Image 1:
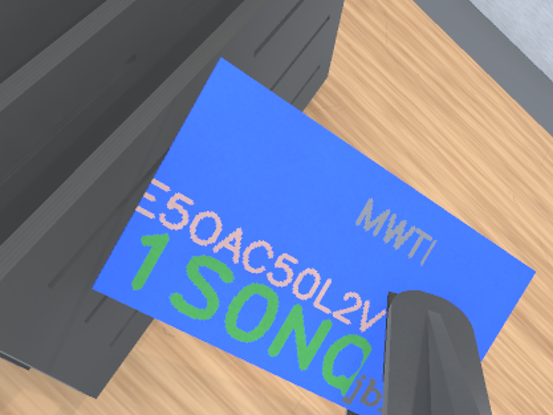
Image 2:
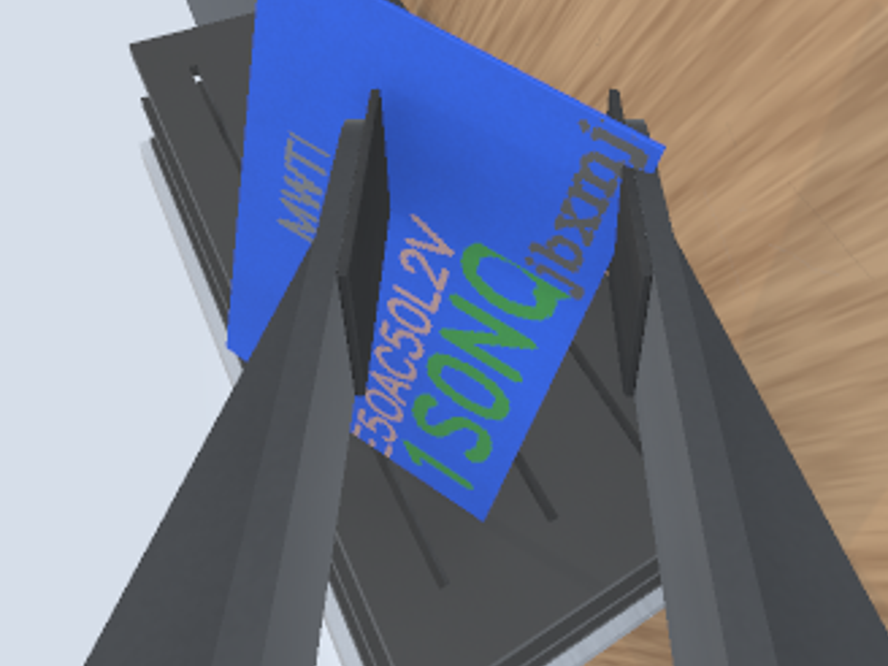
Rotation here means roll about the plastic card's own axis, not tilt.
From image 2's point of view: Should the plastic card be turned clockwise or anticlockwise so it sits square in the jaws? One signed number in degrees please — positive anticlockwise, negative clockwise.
28
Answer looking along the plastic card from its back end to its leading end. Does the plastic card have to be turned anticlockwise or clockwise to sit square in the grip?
Anticlockwise
